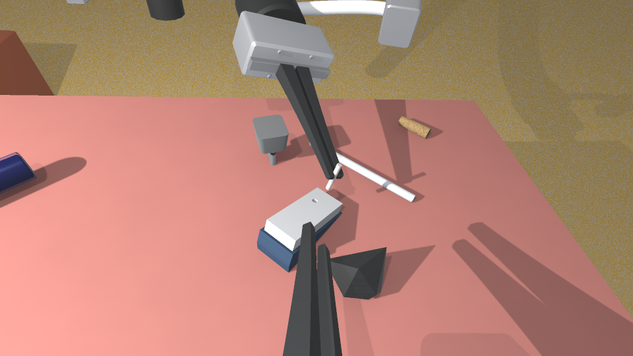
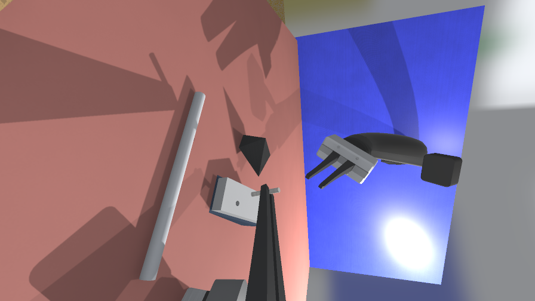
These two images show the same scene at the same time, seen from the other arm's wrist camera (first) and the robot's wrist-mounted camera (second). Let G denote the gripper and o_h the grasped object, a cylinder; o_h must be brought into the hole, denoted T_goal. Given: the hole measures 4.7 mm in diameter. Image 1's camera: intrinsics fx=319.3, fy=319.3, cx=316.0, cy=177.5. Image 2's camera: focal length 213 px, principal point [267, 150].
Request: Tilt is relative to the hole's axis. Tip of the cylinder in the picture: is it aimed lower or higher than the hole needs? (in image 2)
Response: lower
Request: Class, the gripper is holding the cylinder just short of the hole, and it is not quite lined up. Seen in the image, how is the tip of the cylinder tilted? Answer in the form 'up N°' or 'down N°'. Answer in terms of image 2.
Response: down 5°
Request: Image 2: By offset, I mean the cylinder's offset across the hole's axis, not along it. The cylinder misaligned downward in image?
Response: No
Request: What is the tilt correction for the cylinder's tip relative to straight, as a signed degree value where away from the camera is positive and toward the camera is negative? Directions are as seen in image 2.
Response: +4°
